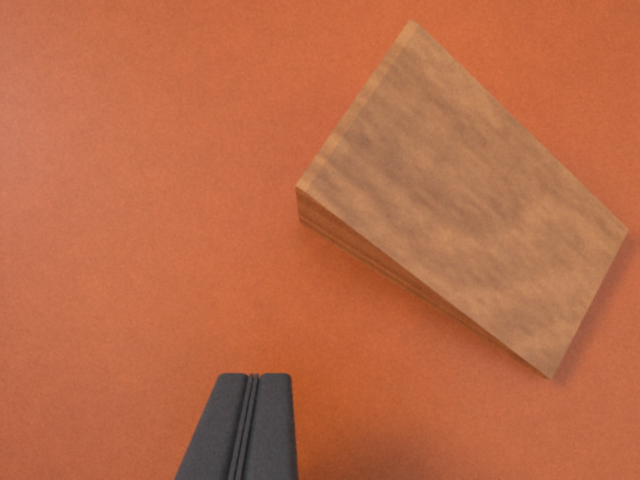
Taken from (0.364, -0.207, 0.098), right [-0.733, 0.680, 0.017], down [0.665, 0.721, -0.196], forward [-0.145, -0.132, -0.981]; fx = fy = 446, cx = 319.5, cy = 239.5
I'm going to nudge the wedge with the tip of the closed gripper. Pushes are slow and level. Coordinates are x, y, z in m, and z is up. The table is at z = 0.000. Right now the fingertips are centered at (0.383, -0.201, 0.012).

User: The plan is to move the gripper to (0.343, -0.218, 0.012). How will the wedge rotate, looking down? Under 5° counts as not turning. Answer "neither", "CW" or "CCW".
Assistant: CW

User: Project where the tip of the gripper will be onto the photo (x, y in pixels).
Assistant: (353, 213)

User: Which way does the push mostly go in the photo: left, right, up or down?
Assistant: up

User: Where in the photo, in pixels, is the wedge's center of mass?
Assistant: (440, 196)

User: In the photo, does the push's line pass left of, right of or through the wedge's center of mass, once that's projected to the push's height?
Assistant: Left of it

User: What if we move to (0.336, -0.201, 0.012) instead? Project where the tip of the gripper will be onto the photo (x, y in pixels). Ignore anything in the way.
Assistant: (437, 251)

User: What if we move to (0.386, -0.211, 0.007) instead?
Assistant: (216, 390)

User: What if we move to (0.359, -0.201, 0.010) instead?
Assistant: (351, 332)

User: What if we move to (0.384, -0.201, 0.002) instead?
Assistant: (258, 418)

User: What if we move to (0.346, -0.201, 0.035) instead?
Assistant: (431, 272)
